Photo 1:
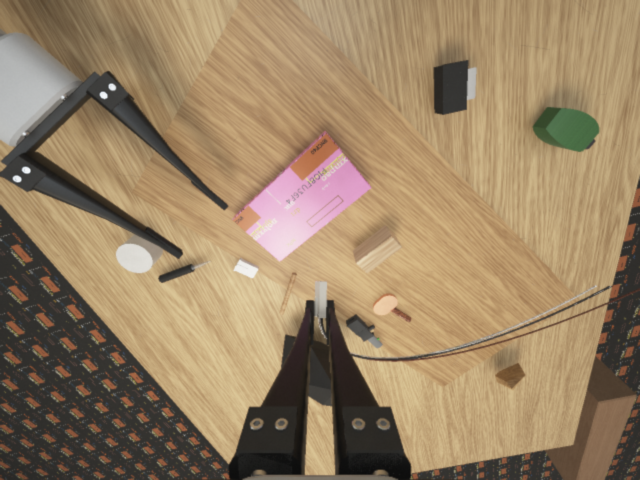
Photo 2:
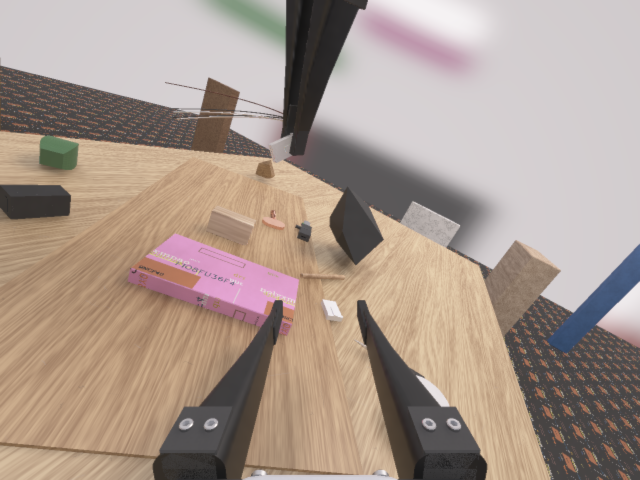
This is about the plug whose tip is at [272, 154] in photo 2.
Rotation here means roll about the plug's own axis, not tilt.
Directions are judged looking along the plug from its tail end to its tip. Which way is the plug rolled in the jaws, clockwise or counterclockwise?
Clockwise
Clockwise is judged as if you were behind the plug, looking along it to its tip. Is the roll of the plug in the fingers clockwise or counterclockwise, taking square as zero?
Clockwise
